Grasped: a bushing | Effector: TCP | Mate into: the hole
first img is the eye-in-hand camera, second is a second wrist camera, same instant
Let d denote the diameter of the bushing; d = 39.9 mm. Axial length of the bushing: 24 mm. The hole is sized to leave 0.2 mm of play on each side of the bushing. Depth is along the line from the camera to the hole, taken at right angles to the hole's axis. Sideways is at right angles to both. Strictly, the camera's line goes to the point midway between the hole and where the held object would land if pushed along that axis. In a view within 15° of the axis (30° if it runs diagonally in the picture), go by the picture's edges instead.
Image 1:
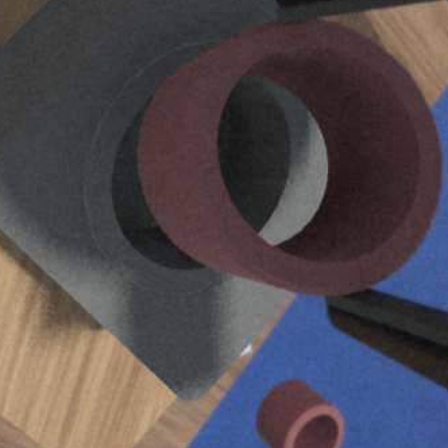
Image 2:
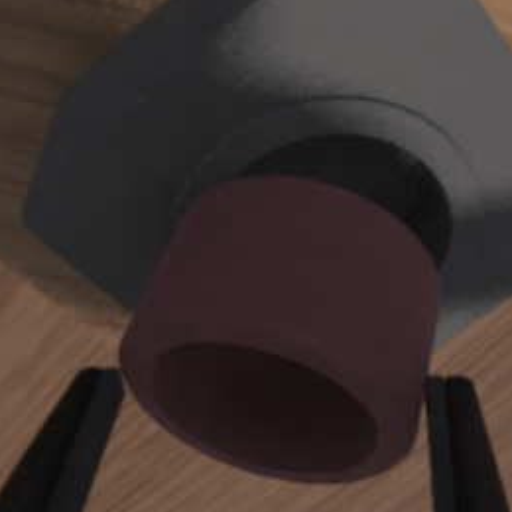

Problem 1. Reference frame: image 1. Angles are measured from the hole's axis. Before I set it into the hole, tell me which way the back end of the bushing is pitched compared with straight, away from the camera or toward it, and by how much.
Toward the camera by 21°
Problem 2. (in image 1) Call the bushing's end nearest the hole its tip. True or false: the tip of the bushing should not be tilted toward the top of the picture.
False
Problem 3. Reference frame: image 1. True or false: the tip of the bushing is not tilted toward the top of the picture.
True
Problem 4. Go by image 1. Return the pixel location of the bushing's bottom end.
(246, 159)
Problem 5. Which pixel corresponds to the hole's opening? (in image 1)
(205, 171)
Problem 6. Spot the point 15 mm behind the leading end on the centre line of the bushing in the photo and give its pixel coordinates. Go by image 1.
(289, 154)
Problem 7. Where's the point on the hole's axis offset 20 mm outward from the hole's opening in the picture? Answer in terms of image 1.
(277, 210)
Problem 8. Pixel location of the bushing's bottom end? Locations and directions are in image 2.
(305, 279)
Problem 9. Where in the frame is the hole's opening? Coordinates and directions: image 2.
(330, 246)
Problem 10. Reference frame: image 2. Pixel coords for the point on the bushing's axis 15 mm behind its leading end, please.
(277, 362)
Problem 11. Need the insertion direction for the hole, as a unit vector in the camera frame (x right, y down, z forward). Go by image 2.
[-0.21, -0.52, 0.83]
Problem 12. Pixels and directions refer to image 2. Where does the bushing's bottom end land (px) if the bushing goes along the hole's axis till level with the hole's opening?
(297, 240)
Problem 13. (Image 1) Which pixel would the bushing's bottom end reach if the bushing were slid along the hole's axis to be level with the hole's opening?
(213, 143)
